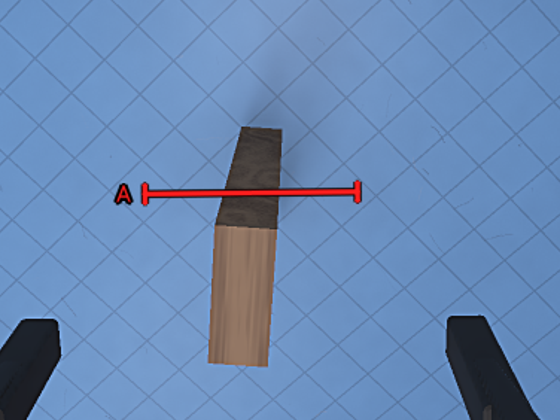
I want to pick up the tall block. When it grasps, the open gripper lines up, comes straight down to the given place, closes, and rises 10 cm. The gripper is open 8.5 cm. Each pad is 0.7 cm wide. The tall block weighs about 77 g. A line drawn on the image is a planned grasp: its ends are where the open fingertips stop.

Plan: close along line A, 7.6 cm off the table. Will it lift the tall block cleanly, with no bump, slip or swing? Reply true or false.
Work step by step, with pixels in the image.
Open fingertips: (144, 194) and (357, 191)
Way in: clear.
The fingers overlap it by 4.2 cm from their tips.
Width at the pads: 2.1 cm
Once gripped, the pads press on it head-on.
Weight: about 77 g
Center of mass: (252, 224), 2.1 cm horizontally from the middle of where it's gripped
The pads can hold that.
Answer: true
